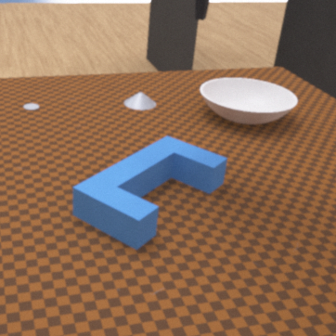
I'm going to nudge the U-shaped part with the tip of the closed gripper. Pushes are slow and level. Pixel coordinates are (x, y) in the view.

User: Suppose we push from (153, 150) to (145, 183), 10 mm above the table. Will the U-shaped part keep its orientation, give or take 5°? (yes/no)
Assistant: no
